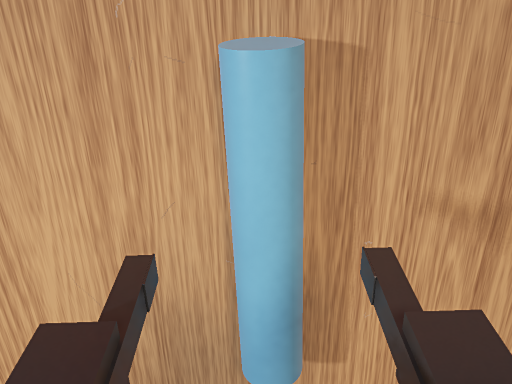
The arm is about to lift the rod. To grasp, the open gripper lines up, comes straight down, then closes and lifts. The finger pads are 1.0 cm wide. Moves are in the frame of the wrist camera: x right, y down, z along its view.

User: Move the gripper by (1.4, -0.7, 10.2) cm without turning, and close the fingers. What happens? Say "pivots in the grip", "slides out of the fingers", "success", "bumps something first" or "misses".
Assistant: success

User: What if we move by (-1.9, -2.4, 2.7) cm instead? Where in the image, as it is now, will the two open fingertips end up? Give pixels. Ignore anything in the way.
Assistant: (121, 191) and (293, 186)

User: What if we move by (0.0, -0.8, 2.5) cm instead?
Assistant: (171, 234) and (345, 229)

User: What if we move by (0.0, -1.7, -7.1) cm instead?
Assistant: (63, 231) and (459, 218)

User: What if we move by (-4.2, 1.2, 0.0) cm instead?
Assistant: (26, 302) and (230, 296)
